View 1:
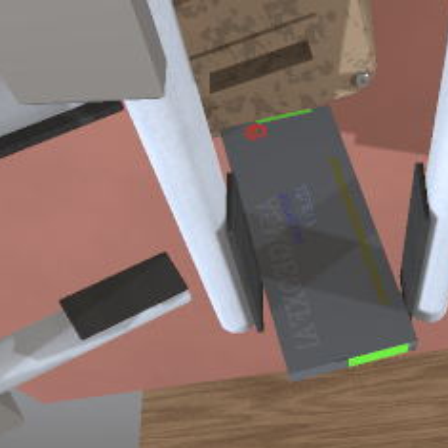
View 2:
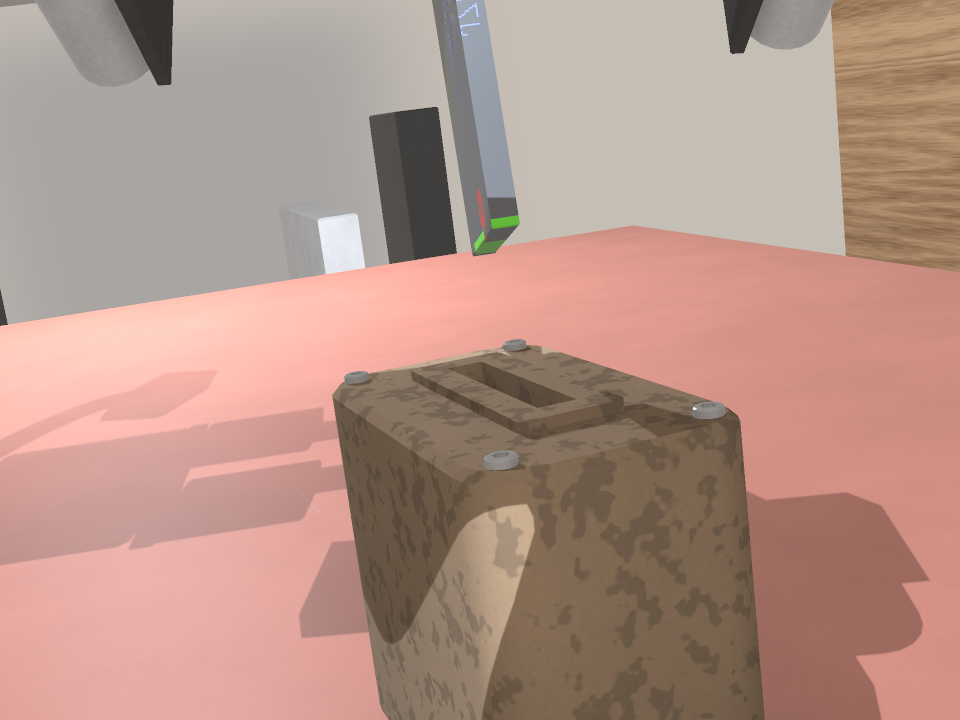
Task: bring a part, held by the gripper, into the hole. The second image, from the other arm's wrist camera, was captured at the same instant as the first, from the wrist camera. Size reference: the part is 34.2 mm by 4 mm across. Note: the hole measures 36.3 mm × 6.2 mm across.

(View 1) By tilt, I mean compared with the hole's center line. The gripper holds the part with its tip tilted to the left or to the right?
The tip is tilted to the left.
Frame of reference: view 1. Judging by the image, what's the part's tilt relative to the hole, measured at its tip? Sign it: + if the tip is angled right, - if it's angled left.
-13°
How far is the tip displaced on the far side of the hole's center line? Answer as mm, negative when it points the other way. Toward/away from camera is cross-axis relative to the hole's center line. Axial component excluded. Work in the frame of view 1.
0.6
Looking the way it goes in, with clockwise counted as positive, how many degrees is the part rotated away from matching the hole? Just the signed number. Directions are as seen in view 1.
+15
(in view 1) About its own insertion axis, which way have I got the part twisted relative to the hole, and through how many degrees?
Clockwise, through 15 degrees.
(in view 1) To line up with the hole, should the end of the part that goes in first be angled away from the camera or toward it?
toward
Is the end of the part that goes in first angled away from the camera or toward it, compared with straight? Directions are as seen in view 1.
away
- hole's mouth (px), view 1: [256, 67]
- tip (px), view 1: [275, 122]
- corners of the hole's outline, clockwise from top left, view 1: [199, 76], [307, 39], [313, 59], [209, 94]
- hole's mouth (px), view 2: [506, 382]
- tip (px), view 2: [494, 242]
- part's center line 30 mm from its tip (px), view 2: [464, 53]
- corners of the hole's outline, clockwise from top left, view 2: [447, 368], [481, 361], [576, 399], [537, 408]
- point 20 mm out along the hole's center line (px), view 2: [491, 255]
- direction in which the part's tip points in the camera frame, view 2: [0.16, 0.99, -0.01]
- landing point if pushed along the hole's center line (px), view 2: [510, 374]
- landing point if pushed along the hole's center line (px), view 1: [274, 71]
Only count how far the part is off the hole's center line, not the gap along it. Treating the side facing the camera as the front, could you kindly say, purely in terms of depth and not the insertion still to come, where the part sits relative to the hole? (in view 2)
Behind it
